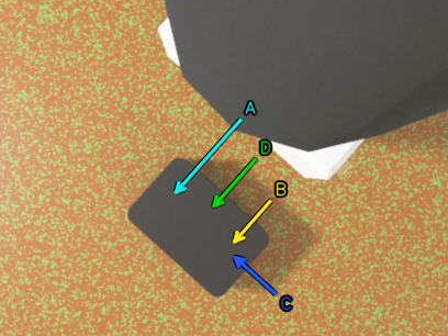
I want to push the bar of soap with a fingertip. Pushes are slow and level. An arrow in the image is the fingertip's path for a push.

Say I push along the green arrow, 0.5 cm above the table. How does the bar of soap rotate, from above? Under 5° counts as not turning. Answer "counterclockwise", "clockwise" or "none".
none
